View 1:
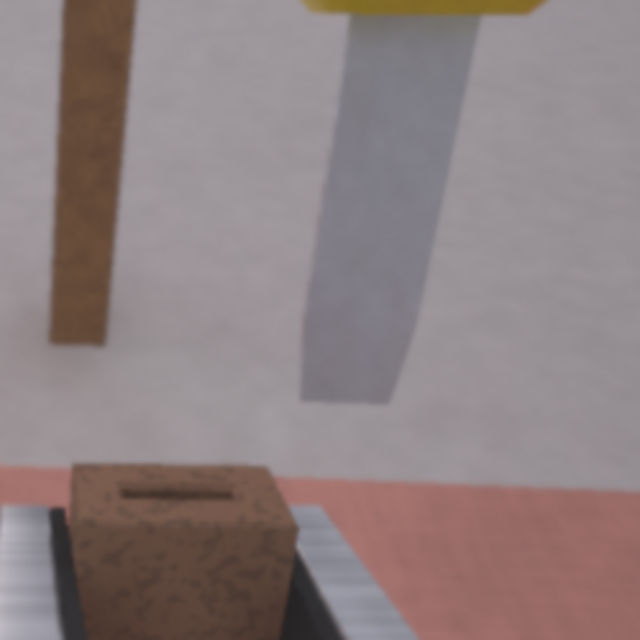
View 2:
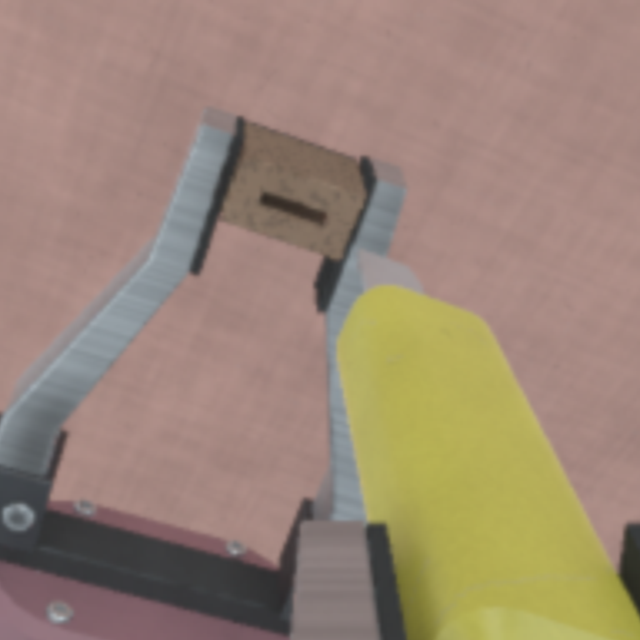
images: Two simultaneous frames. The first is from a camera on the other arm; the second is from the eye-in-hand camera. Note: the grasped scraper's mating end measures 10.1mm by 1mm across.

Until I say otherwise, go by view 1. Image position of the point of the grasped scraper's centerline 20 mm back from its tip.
(382, 193)

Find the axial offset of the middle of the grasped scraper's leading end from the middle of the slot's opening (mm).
10.2

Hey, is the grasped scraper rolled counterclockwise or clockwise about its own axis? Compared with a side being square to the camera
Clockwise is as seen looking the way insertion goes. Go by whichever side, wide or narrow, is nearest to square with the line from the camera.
counterclockwise

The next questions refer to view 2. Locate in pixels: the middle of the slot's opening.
(292, 209)

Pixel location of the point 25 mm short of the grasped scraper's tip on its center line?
(403, 315)

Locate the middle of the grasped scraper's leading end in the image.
(383, 258)

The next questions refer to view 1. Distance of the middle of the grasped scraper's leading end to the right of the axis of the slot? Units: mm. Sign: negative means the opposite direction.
14.1

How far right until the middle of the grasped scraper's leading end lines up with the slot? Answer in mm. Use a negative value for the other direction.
-14.1

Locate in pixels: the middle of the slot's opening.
(179, 491)

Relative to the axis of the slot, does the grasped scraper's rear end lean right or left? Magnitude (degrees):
1° left

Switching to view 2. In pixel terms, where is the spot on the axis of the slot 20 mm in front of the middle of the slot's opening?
(296, 251)

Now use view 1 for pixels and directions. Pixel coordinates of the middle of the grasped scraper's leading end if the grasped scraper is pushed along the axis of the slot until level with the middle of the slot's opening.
(326, 492)

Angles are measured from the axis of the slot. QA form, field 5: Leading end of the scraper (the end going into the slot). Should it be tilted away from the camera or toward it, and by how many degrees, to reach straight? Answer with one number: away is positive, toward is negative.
2°

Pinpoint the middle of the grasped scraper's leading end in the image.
(344, 402)

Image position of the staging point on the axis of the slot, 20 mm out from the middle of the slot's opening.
(200, 305)

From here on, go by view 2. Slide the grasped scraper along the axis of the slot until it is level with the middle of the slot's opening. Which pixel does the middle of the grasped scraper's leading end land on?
(377, 237)
